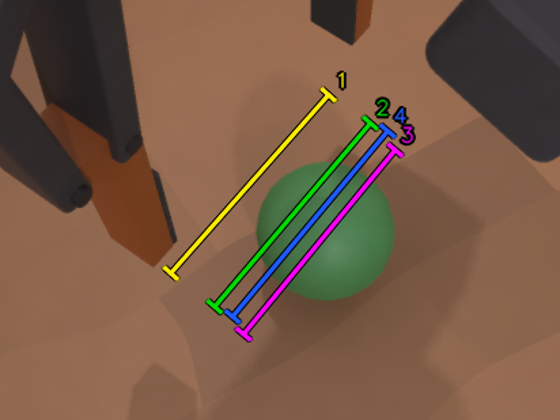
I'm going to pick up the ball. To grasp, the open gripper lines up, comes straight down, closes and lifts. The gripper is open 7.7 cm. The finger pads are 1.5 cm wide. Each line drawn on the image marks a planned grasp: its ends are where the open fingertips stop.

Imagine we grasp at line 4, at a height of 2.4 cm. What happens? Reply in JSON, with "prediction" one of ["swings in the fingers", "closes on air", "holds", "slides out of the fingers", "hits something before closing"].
{"prediction": "holds"}
